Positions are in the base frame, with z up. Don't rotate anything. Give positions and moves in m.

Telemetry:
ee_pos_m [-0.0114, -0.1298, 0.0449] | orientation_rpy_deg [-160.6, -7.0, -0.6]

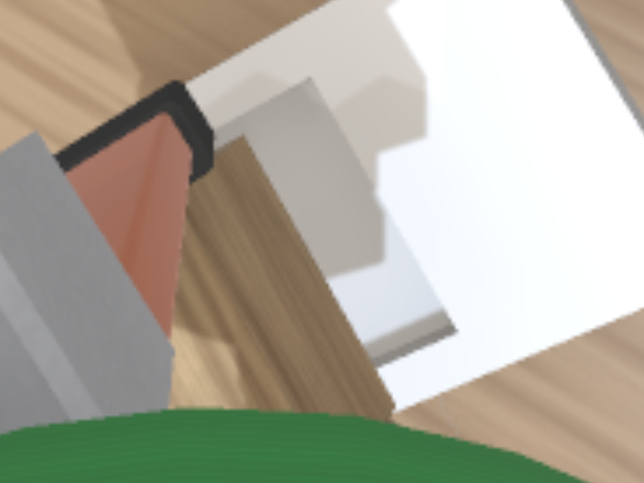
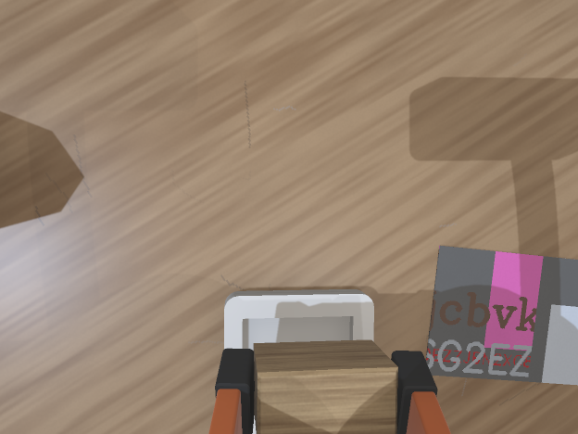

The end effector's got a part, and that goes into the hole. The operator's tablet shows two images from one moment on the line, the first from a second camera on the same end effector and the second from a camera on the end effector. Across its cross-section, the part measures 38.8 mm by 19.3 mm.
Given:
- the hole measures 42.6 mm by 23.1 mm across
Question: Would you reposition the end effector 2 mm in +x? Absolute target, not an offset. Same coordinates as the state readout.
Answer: [-0.0094, -0.1298, 0.0449]
